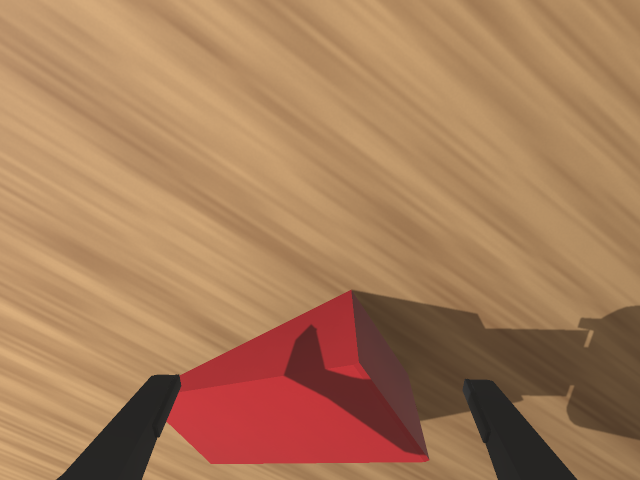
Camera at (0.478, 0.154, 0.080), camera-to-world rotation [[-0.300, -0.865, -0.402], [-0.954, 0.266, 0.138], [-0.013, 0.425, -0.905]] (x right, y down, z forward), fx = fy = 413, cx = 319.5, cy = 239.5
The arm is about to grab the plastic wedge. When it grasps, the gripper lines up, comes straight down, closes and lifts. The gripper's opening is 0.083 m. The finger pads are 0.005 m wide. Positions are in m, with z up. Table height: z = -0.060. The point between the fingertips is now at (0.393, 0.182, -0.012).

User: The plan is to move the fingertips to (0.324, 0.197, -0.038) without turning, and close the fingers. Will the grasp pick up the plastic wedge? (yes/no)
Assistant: no
